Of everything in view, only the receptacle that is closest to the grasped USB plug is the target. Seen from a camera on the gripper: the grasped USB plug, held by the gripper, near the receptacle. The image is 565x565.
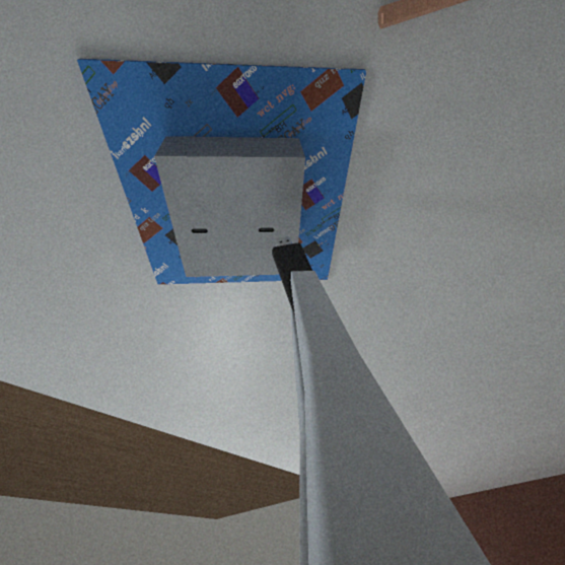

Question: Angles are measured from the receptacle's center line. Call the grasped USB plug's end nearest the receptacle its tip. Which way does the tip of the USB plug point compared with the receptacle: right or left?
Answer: Left
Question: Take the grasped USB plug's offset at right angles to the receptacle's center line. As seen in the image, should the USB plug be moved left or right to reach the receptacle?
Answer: Left
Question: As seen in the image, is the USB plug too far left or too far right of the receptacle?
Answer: Too far right
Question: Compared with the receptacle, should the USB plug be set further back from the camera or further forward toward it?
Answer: Further back
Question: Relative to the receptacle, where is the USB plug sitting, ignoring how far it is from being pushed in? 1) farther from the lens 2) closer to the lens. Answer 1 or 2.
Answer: 2
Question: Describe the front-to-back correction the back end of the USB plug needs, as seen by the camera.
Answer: Leaning toward the camera
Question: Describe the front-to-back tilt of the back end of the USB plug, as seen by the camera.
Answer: Leaning away from the camera
